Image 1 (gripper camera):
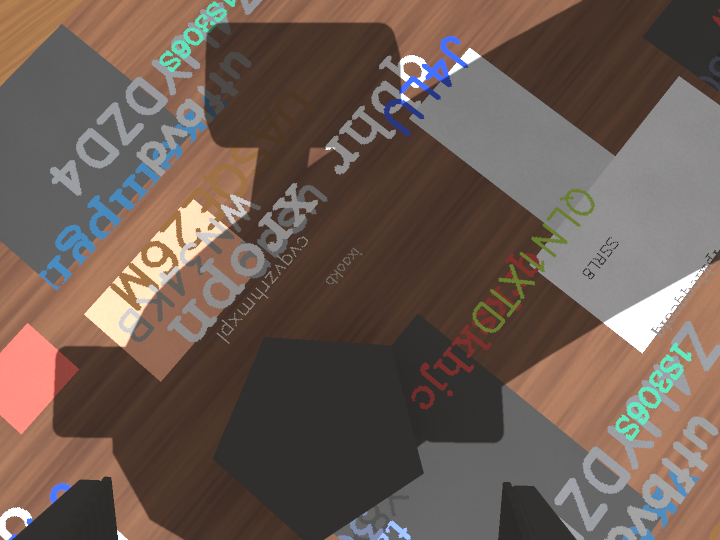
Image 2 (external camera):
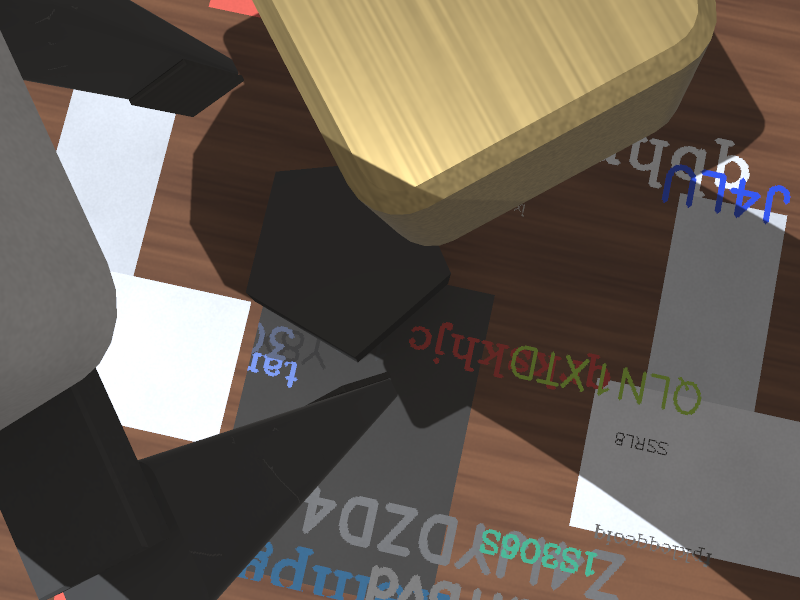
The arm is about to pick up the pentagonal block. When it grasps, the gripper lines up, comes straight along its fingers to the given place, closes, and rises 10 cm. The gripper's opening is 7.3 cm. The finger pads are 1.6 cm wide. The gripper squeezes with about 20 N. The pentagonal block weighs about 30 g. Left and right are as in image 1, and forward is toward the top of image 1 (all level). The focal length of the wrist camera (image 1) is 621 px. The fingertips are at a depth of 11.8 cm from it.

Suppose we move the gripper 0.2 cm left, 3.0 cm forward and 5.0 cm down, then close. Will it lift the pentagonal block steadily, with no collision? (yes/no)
yes

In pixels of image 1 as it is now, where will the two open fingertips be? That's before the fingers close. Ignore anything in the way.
[185, 359] and [447, 362]

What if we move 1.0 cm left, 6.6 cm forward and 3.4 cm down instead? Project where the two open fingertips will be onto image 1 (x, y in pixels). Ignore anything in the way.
[145, 219] and [422, 223]
